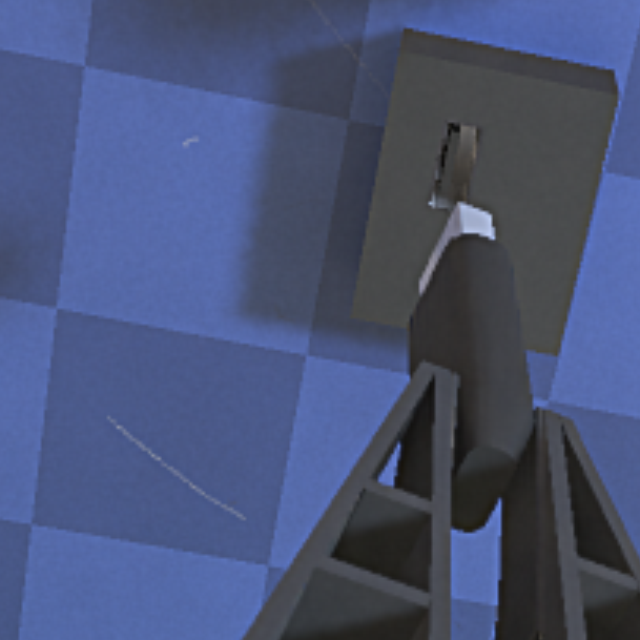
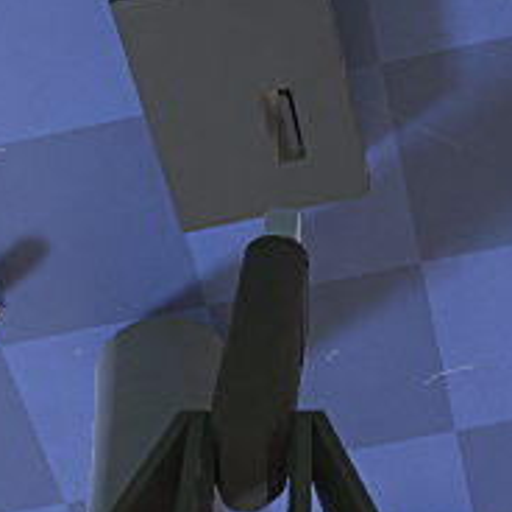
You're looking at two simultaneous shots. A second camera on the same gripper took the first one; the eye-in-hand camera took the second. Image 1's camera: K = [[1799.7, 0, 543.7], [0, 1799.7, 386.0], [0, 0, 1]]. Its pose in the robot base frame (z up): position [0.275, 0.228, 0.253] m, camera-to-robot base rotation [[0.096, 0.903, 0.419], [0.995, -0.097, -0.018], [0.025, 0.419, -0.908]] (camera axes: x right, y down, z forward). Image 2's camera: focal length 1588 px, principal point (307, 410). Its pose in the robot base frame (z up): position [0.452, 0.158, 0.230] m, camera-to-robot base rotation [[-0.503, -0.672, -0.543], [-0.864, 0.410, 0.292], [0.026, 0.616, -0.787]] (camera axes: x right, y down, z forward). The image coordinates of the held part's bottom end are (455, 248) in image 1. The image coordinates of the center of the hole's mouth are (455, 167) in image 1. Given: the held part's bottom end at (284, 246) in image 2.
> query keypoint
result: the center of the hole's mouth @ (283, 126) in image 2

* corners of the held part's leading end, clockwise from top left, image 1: (457, 200), (492, 213), (452, 294), (418, 282)
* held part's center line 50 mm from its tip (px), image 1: (475, 475)
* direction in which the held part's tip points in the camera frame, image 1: [-0.08, -0.51, 0.86]
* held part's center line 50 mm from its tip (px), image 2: (246, 462)
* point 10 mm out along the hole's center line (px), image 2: (284, 159)
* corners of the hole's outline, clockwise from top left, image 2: (258, 94), (289, 87), (307, 158), (277, 164)
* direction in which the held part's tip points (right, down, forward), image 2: [0.07, -0.56, 0.83]
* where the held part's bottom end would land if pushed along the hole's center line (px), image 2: (281, 130)
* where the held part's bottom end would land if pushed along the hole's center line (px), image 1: (459, 165)

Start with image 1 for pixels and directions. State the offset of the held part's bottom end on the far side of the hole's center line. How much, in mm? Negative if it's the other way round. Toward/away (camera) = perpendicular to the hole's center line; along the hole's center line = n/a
-0.4

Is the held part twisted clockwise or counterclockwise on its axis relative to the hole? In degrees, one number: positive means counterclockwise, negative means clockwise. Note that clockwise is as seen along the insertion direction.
-13

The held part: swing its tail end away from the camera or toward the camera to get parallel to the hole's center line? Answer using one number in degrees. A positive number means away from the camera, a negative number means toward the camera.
-6

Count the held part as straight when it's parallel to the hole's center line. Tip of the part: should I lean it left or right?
Right.

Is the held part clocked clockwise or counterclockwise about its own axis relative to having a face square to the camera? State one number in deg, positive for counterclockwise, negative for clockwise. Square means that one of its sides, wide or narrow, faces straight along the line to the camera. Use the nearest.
-28

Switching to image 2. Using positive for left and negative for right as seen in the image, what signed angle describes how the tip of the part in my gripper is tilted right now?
-6°

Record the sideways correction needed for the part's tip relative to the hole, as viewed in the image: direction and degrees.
Left, 6°
